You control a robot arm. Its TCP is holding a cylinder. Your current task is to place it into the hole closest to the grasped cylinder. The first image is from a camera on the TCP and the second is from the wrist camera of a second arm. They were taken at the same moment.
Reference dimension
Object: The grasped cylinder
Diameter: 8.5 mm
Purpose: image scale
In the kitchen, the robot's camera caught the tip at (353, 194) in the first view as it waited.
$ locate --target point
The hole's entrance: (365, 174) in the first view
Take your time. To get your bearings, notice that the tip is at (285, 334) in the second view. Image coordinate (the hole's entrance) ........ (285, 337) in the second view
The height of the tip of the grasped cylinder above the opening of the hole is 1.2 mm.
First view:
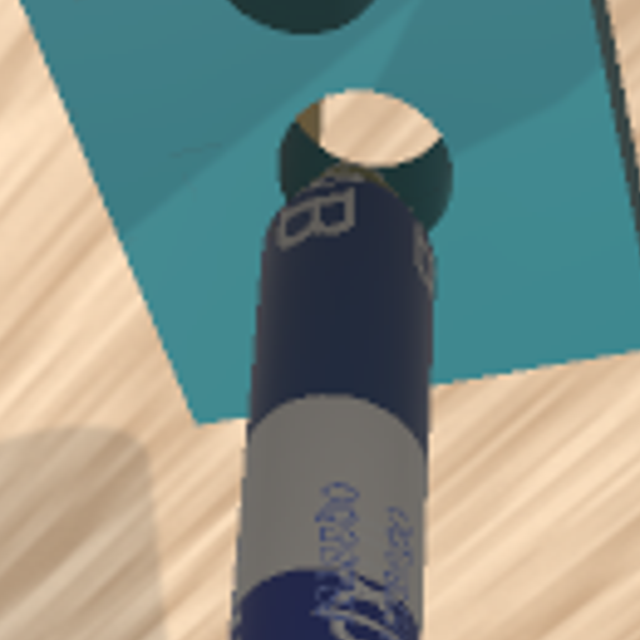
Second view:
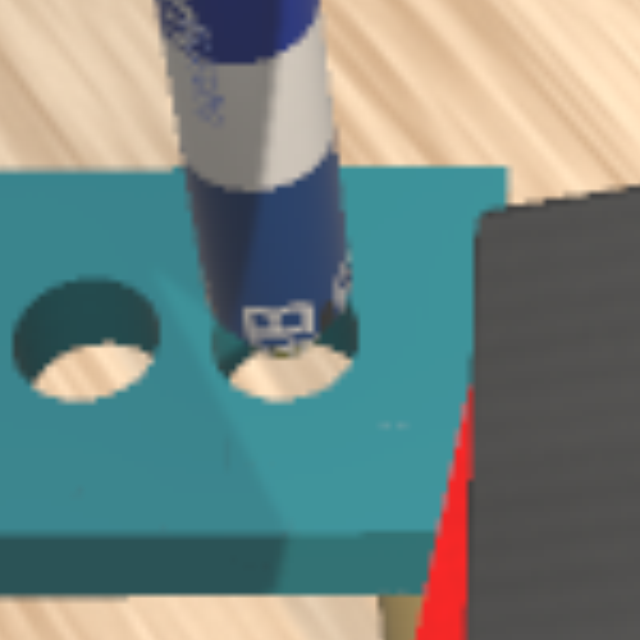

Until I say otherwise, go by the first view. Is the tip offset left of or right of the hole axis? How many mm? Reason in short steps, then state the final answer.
Tip at (353, 194), hole at (365, 174)
Gap along the axis ≈ 1.2 mm
Pushed straight in, it lands at (354, 179)
Its miss has a component of 11.2 px left
Scale that way ≈ 20.21 px/mm
Offset = 11.2 / 20.21 = 0.6 mm
=> 0.6 mm left
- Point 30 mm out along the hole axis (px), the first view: (339, 618)
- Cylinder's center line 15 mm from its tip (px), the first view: (340, 405)
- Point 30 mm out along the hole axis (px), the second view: (239, 7)
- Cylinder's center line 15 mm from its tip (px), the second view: (263, 178)
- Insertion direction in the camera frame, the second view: [0.00, 0.66, 0.75]
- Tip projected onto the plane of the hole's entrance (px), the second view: (287, 346)
